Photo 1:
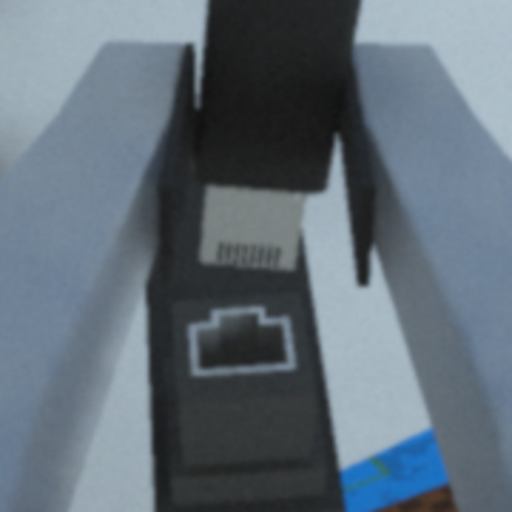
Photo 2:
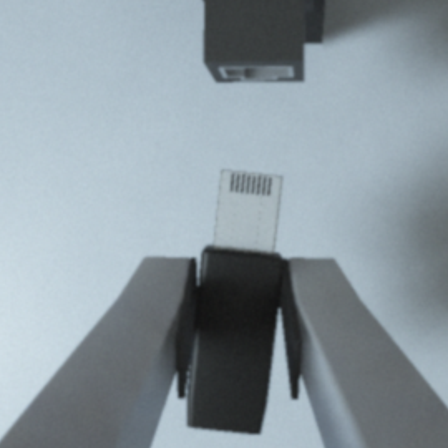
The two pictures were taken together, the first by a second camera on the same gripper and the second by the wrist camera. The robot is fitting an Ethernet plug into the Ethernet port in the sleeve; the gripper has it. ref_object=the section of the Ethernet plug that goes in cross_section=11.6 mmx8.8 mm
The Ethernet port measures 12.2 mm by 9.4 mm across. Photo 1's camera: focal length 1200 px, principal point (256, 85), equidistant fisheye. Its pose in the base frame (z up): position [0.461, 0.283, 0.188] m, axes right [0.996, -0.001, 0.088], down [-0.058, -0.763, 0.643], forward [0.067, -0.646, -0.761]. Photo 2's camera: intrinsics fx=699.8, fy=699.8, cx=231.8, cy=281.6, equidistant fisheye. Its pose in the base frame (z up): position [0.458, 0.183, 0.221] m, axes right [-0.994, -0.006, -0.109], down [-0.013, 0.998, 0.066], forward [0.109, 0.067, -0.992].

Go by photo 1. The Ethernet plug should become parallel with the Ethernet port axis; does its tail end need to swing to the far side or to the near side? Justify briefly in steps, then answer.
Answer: Leading end at (247, 249)
30 mm back along its center line: (273, 54)
If it were straight, that would be at (245, 63)
The difference has a component of 10.3 px to the far side
At about 5.77 px/mm, that's 10.3 / 5.77 = 1.8 mm
Its tail end leans asin(1.8 / 30) = 3° that way, so its leading end points to the near side
Answer: Near side
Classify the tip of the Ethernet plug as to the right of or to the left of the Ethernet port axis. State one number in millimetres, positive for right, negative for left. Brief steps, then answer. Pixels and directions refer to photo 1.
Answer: Leading end at (247, 249), Ethernet port at (241, 346)
Gap along the axis ≈ 19.7 mm
Pushed straight in, it lands at (248, 344)
Its miss has a component of 6.7 px right
Scale that way ≈ 7.29 px/mm
Offset = 6.7 / 7.29 = 0.9 mm
Answer: 0.9
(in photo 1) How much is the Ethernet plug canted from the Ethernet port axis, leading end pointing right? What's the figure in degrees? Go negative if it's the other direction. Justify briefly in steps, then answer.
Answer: Leading end at (247, 249)
30 mm back along its center line: (273, 54)
If it were straight, that would be at (245, 63)
The difference has a component of 28.7 px right
At about 9.17 px/mm, that's 28.7 / 9.17 = 3.1 mm
Its tail end leans asin(3.1 / 30) = 6° that way, so its leading end points left
Answer: -6
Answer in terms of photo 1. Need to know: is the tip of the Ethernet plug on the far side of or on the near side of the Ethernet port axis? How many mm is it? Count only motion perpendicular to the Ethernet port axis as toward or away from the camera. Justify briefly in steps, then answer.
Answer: Photo 1: leading end at (247, 249), Ethernet port at (241, 346)
Photo 2: leading end at (251, 173), Ethernet port at (257, 72)
Let g be the gap along the axis, d the offset away from photo 1's camera, and s the offset to the right in photo 1
s ≈ 0.9 mm
In photo 1 it looks 12.2 mm out along the axis: 0.61 g + 0.8 d = 12.2
In photo 2 it looks 19.3 mm out along the axis: 0.97 g + 0.23 d = 19.3
Solving: g = 19.9 mm, d = 0.1 mm
Answer: Far side, 0.1 mm
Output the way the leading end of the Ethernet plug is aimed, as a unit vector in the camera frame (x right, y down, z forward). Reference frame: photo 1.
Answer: [-0.10, 0.80, 0.59]
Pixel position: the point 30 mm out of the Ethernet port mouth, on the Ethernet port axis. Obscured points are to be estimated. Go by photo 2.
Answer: (256, 226)
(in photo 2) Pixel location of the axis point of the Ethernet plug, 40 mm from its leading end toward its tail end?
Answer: (229, 376)
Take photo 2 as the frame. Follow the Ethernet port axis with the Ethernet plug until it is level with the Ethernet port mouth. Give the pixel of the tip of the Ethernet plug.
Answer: (252, 72)
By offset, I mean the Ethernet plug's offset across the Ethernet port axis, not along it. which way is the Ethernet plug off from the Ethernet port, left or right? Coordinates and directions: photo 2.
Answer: left
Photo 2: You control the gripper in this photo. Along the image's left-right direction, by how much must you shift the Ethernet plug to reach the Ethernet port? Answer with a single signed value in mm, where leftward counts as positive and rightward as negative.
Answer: -0.9 mm
